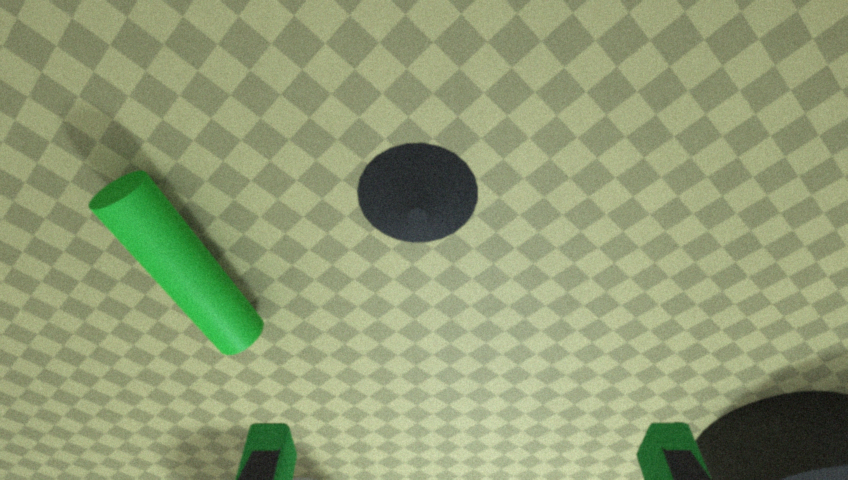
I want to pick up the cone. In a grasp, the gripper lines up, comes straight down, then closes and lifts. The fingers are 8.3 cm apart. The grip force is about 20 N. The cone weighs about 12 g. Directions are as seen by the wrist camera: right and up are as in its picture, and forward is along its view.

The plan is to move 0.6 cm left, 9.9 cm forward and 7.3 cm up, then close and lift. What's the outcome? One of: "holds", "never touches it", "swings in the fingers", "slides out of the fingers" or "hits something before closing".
slides out of the fingers

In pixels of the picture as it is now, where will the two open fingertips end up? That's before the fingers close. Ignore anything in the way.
(334, 178) and (532, 177)
